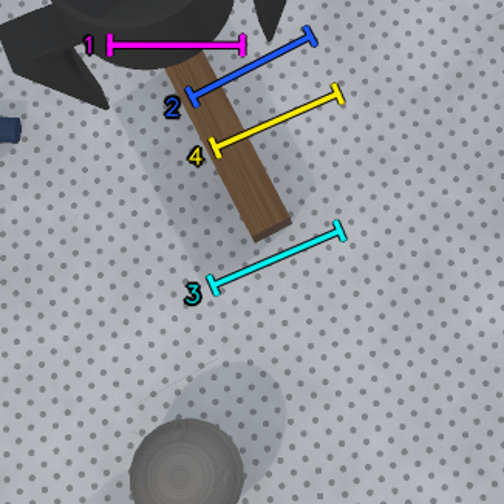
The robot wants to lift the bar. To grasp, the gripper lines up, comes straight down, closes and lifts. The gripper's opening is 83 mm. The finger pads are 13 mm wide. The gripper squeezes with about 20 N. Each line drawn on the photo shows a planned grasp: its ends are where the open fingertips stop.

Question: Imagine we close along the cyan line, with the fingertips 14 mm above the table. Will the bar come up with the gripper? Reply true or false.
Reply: false
